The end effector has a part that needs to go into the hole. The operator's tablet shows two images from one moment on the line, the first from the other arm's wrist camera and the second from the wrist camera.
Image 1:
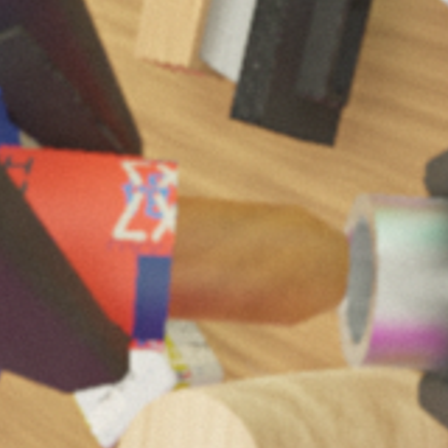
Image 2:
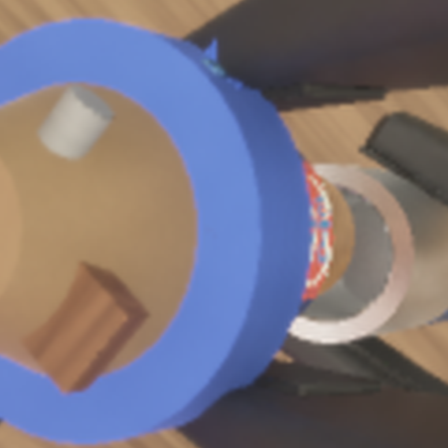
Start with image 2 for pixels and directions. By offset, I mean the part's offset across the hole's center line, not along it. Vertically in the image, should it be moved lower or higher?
Lower

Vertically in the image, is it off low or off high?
High

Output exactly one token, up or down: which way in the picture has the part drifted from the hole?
up

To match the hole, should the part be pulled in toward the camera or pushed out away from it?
Pulled in
